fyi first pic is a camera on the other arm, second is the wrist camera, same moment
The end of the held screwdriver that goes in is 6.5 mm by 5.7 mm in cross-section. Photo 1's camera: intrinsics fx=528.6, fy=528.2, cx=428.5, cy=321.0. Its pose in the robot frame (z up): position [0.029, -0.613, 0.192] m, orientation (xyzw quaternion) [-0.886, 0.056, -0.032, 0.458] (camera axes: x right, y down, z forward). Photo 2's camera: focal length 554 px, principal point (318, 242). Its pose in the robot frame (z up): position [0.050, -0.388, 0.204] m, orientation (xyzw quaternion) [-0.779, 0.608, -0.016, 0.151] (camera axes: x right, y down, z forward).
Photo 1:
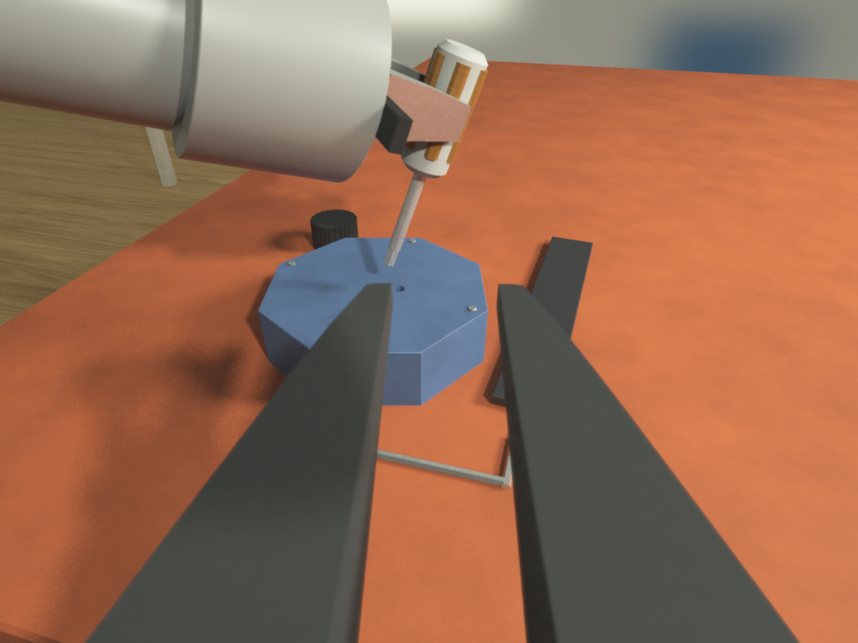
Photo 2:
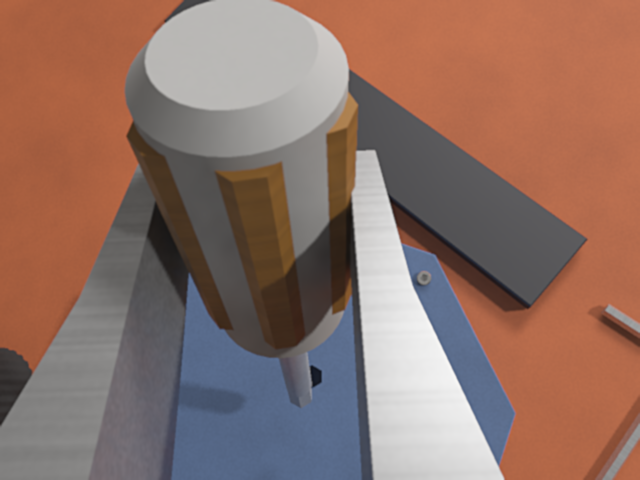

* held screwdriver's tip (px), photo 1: (388, 263)
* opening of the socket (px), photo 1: (399, 288)
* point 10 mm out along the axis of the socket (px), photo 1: (398, 273)
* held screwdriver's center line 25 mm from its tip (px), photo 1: (402, 223)
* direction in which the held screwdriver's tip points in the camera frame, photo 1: [-0.34, 0.78, 0.53]
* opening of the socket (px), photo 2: (312, 376)
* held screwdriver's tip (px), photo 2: (301, 396)
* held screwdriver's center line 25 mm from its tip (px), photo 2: (294, 362)
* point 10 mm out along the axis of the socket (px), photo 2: (306, 375)
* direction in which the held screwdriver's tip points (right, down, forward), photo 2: [0.04, 0.55, 0.84]
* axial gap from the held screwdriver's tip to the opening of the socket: 17.0 mm
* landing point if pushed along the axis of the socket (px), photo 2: (311, 396)
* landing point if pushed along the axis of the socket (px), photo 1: (389, 290)

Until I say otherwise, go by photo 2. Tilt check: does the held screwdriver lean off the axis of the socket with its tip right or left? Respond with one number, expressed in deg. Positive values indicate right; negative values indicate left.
-7

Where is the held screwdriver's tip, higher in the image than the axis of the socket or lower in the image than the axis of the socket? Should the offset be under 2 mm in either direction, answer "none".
lower

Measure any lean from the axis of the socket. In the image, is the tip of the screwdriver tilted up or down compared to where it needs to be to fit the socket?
down
